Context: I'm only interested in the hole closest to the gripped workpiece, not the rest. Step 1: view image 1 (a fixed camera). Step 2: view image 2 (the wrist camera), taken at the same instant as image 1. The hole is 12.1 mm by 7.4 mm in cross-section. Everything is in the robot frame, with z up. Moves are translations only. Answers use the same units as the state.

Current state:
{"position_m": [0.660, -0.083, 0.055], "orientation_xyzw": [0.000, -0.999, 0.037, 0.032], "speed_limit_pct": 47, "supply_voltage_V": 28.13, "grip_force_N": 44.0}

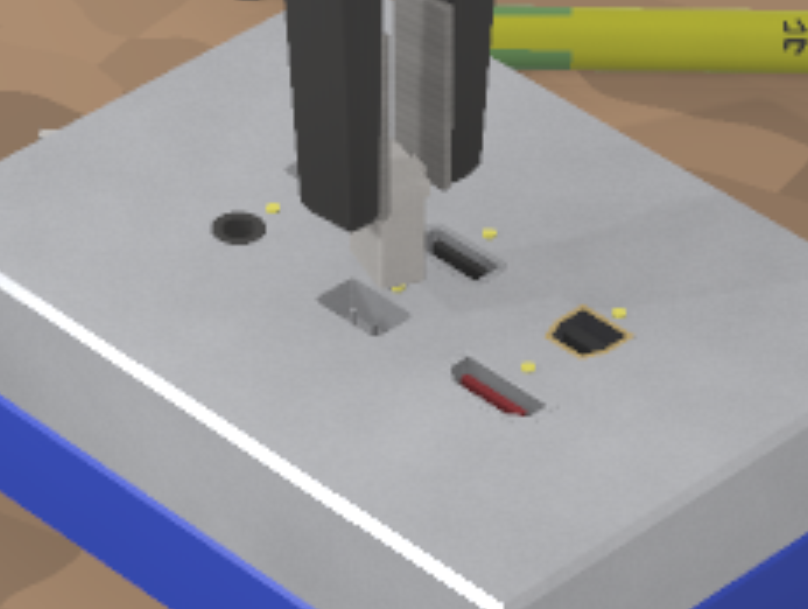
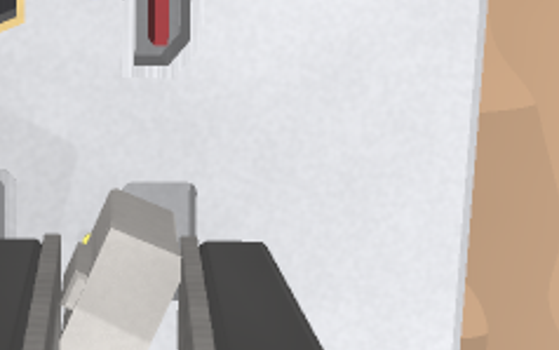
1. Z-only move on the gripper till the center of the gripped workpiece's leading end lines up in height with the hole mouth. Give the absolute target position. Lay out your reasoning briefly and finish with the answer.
Now at [0.660, -0.083, 0.055]
Move by [0.000, 0.000, -0.005]
x: 0.660 + 0.000 = 0.660
y: -0.083 + 0.000 = -0.083
z: 0.055 - 0.005 = 0.050
Final answer: [0.660, -0.083, 0.050]
